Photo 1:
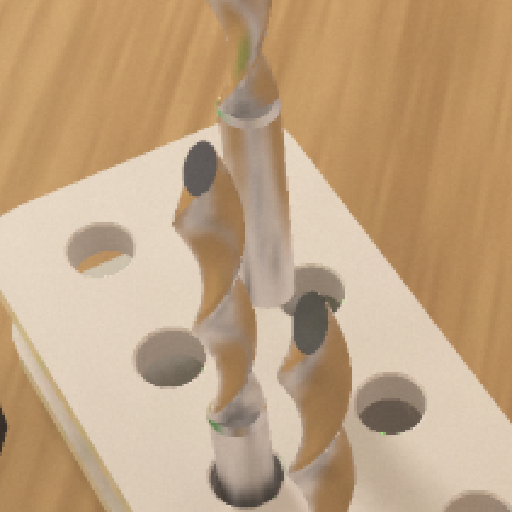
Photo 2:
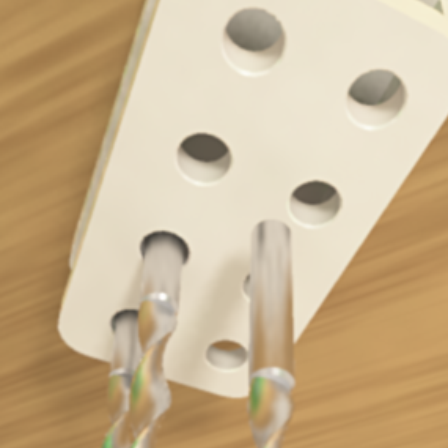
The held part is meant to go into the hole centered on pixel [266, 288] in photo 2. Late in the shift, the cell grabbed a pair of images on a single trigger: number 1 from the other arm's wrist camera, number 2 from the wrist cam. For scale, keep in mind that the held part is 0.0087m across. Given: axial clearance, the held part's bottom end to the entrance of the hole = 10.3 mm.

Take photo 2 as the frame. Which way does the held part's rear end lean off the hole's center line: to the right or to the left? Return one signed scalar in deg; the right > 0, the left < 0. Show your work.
Leading end at (271, 233)
50 mm back along its center line: (271, 419)
If it were straight, that would be at (271, 419)
The difference has a component of 0.0 px to the right
At about 5.52 px/mm, that's 0.0 / 5.52 = 0.0 mm
Its rear end leans asin(0.0 / 50) = 0° that way
Answer: 0
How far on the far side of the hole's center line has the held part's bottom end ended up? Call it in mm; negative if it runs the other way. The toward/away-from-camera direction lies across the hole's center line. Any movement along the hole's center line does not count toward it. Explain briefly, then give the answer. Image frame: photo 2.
Photo 2: leading end at (271, 233), hole at (266, 288)
Photo 1: leading end at (268, 289), hole at (390, 403)
Let g be the gap along the axis, d the offset away from photo 2's camera, and s the offset to the right in photo 2
s ≈ 1.2 mm
In photo 2 it looks -11.0 mm out along the axis: 0.67 g + 0.74 d = -11.0
In photo 1 it looks 18.0 mm out along the axis: 0.55 g - 0.48 d + 0.69 s = 18.0
Solving: g = 10.2 mm, d = -24.1 mm
Answer: -24.1
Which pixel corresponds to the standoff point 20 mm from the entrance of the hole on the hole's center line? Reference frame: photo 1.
(390, 330)
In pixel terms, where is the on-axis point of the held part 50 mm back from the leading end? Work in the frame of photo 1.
(244, 60)
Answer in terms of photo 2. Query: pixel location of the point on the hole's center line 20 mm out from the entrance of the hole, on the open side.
(265, 349)
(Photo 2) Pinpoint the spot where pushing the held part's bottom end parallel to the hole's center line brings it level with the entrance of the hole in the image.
(271, 201)
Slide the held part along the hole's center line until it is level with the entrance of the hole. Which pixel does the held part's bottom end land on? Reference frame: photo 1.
(272, 327)
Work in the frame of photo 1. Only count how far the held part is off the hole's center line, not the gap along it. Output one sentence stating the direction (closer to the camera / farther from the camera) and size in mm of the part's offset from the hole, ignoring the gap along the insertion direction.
The part is 16.0 mm farther from the camera.
